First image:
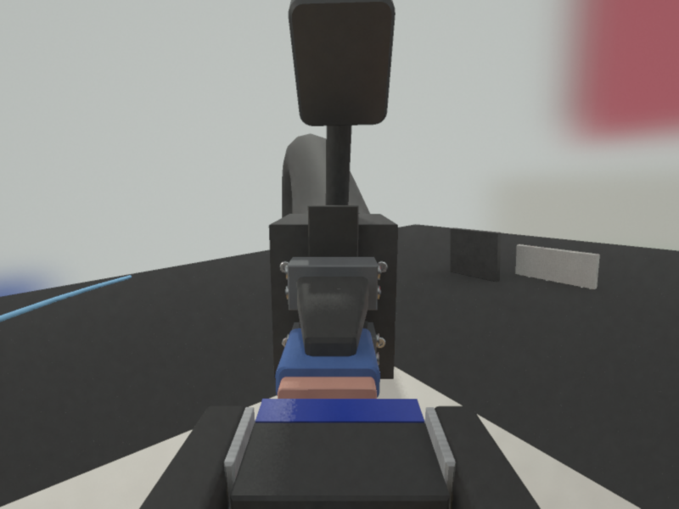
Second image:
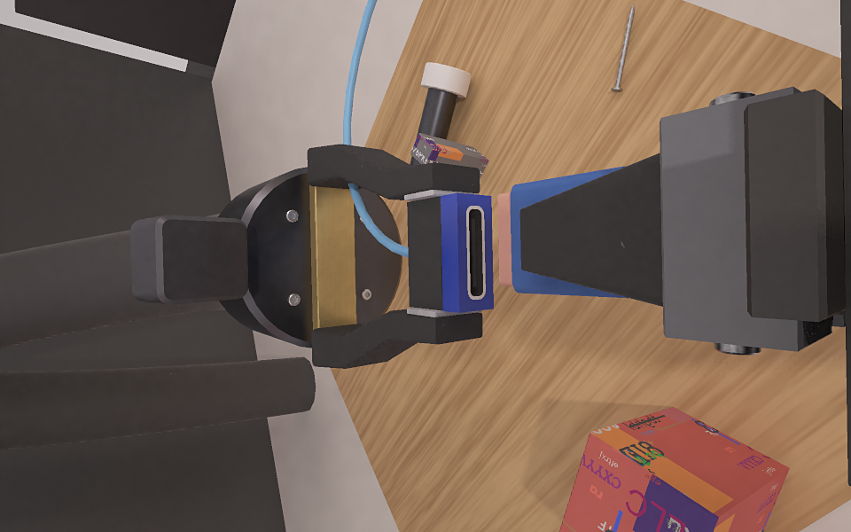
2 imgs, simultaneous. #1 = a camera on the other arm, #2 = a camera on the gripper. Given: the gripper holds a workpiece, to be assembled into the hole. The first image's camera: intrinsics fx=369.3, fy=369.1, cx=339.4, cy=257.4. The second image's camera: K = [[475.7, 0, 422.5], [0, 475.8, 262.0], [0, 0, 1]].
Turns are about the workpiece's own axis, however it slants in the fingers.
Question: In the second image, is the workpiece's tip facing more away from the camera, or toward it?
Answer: away
